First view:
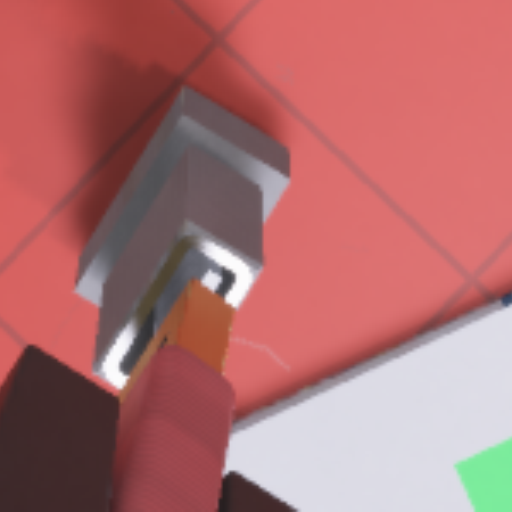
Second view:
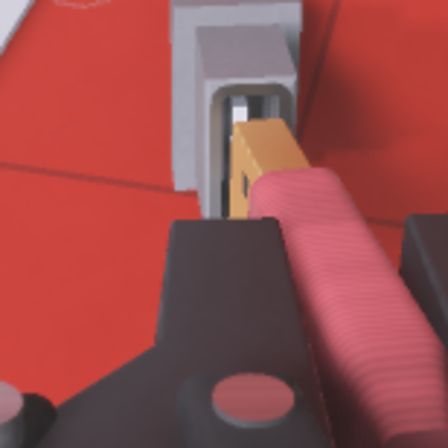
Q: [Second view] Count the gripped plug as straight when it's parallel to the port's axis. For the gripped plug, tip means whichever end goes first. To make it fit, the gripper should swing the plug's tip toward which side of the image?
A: Right
